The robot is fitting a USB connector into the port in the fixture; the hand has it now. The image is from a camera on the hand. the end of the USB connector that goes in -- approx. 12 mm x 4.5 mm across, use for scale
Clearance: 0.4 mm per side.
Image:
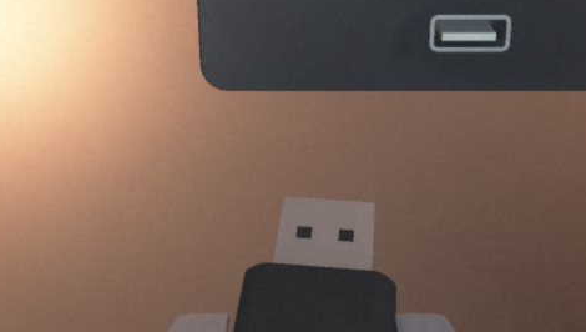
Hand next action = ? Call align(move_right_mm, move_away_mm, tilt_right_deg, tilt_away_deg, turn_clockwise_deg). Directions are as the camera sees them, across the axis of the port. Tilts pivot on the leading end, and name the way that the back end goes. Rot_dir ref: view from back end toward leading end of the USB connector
align(28.0, -3.8, 12, -18, 0)
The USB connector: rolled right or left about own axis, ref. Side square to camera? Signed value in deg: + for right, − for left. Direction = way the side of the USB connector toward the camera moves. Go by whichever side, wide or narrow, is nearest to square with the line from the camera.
-5
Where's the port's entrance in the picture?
(470, 33)
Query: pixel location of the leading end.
(329, 209)
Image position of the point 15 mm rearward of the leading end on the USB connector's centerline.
(318, 310)
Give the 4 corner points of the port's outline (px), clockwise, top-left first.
(434, 19), (507, 19), (505, 47), (433, 47)
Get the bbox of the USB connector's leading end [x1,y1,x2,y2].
[283, 195, 375, 223]
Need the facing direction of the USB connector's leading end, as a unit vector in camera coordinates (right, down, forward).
[0.10, -0.61, 0.78]
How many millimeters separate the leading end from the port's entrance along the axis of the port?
40.0 mm
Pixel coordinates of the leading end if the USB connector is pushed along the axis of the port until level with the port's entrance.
(325, 95)
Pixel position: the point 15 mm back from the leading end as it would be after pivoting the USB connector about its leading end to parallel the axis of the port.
(331, 277)
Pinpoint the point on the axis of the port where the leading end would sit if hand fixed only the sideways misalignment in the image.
(529, 127)
